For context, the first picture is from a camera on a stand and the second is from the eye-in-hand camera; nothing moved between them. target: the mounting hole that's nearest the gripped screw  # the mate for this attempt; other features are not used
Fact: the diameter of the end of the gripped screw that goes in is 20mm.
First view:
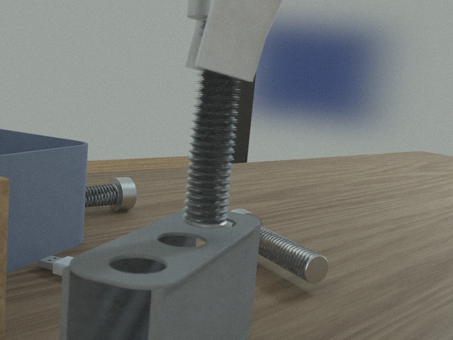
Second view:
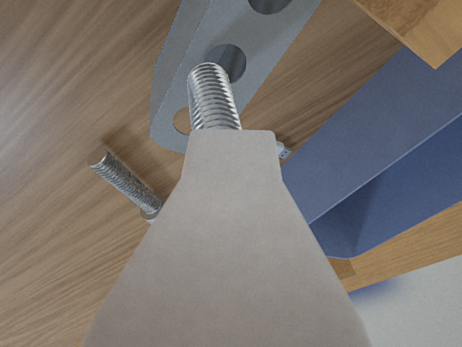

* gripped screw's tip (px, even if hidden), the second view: (207, 80)
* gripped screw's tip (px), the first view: (204, 222)
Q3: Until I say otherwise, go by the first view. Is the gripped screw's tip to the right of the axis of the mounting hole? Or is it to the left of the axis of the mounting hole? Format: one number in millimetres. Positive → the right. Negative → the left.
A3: 9.0
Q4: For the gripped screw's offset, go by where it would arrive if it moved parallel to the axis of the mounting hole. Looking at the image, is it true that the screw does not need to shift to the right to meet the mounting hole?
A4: Yes
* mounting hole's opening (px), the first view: (182, 239)
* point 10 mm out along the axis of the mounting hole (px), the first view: (183, 216)
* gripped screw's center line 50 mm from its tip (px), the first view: (215, 107)
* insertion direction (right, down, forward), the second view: [-0.16, -0.76, 0.64]
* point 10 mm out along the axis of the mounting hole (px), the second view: (228, 76)
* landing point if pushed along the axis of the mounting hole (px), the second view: (206, 72)
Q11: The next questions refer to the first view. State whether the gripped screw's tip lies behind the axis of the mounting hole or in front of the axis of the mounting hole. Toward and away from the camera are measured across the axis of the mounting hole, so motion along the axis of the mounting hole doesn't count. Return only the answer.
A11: behind
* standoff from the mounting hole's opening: 7.3 mm
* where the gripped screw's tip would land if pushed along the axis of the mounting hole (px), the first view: (203, 238)
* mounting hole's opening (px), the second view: (225, 65)
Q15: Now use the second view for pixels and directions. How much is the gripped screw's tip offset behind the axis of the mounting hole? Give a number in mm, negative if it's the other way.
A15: 1.1
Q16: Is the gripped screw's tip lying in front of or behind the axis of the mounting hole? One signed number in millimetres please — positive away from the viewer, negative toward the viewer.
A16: 1.1
